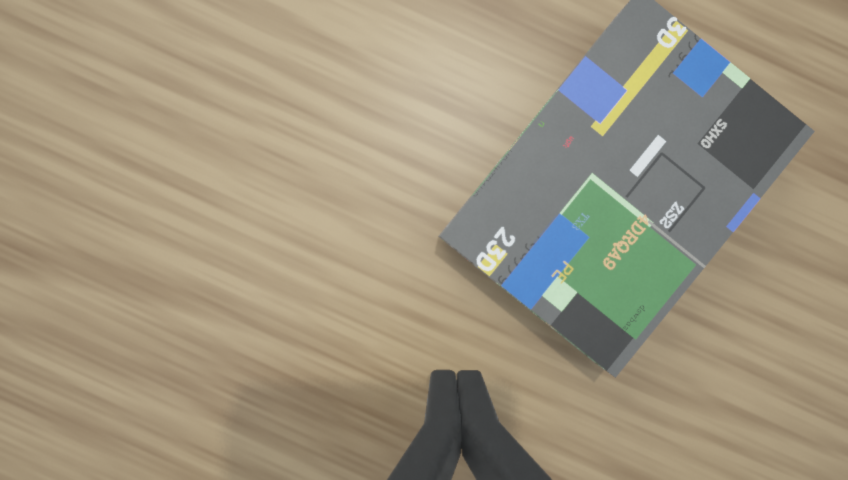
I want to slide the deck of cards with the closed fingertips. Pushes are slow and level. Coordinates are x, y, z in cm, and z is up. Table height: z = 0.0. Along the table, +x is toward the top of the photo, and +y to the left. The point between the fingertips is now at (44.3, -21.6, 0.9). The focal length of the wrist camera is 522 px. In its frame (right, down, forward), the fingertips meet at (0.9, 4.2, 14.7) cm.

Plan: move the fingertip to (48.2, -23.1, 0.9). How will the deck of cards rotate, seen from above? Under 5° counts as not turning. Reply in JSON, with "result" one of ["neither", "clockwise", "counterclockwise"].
{"result": "clockwise"}

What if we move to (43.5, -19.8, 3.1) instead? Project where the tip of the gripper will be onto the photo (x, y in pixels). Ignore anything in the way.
(386, 450)

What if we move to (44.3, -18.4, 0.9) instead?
(342, 388)

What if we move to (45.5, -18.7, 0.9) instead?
(355, 345)
